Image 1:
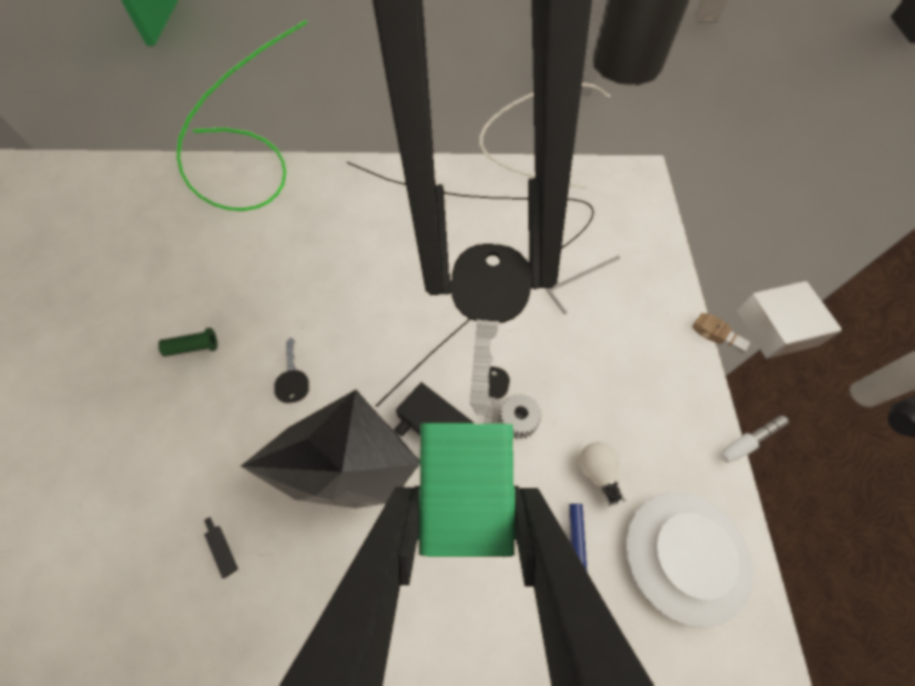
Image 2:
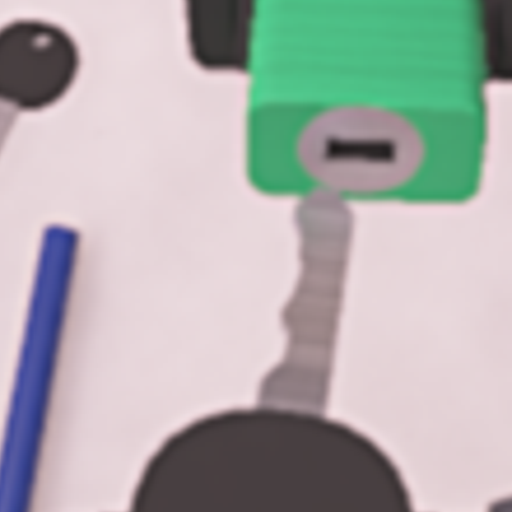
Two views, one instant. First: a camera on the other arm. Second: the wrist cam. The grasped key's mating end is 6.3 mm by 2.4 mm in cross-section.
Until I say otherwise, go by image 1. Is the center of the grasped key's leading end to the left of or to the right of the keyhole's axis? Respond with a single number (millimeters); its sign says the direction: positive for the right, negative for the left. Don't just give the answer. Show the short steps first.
Tip at (479, 415), keyhole at (468, 424)
Gap along the axis ≈ 2.5 mm
Pushed straight in, it lands at (479, 424)
Its miss has a component of 11.4 px to the right
Scale that way ≈ 3.72 px/mm
Offset = 11.4 / 3.72 = 3.1 mm
Final answer: 3.1
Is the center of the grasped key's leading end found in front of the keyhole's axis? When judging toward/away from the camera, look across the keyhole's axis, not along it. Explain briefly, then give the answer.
Image 1: tip at (479, 415), keyhole at (468, 424)
Image 2: tip at (327, 196), keyhole at (360, 150)
Let g be the gap along the axis, d the offset away from image 1's camera, and s the offset to the right in image 1
s ≈ 3.1 mm
In image 1 it looks 2.4 mm out along the axis: 1.0 g - 0.01 d = 2.4
In image 2 it looks 4.7 mm out along the axis: 0.72 g + 0.69 d - 0.03 s = 4.7
Solving: g = 2.4 mm, d = 4.4 mm
Final answer: no
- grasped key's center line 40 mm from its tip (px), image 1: (491, 276)
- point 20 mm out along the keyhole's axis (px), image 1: (468, 349)
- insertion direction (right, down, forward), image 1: [0.00, 0.98, -0.18]
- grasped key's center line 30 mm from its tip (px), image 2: (283, 458)
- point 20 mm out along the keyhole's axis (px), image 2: (357, 312)
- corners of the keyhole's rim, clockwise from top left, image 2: (325, 137), (397, 140), (395, 162), (324, 159)
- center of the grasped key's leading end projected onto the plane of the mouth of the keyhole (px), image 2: (327, 177)
